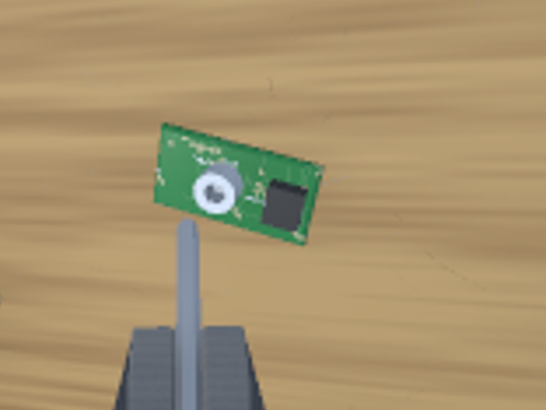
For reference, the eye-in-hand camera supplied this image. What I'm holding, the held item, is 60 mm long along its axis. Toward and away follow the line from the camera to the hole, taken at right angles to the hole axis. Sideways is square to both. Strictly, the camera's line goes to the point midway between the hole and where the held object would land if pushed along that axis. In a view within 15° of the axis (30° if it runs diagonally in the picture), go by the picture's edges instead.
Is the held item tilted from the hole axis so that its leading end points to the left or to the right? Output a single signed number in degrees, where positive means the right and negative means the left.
-19
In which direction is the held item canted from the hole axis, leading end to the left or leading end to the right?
left
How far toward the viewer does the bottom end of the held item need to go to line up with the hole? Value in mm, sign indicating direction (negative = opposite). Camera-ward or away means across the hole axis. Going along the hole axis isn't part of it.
-1
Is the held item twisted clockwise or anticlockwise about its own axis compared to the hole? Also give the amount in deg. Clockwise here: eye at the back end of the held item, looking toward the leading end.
Unclear from this view: somewhere between 31 degrees clockwise and 18 degrees anticlockwise. A closer look or another angle would help.
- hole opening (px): x=214, y=194
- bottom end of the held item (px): x=187, y=226
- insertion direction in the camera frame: [0.35, -0.51, 0.79]
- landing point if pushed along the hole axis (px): x=214, y=190
